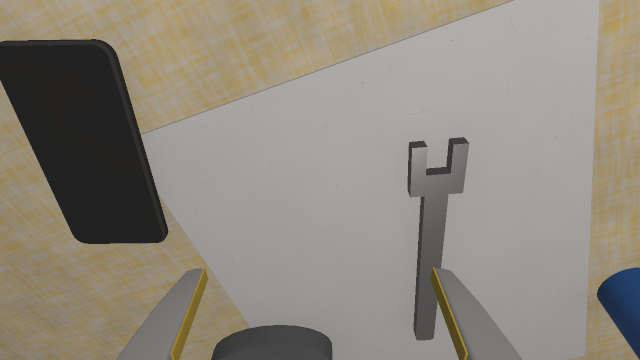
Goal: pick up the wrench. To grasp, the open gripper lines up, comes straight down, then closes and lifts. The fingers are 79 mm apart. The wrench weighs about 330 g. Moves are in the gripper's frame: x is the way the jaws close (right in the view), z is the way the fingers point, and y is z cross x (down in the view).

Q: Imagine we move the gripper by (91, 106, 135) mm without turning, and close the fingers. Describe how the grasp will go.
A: It's held firmly, and lifts cleanly.

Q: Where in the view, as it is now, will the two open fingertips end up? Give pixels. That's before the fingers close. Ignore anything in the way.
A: (380, 246) and (475, 246)
